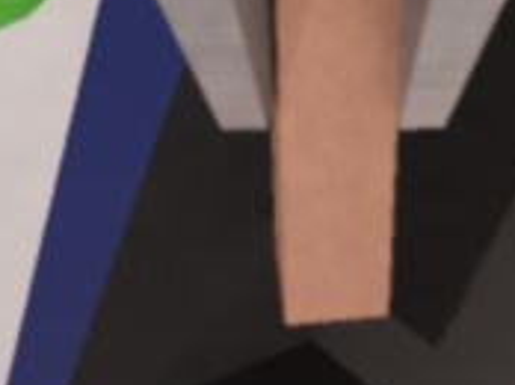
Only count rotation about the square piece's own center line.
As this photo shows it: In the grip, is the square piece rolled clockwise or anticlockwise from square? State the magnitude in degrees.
7° anticlockwise
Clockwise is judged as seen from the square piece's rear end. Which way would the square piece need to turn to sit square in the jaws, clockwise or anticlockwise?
clockwise
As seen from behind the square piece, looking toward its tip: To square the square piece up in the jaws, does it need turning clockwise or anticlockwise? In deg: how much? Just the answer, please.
7° clockwise
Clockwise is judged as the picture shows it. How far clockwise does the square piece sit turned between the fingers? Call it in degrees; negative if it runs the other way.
-7
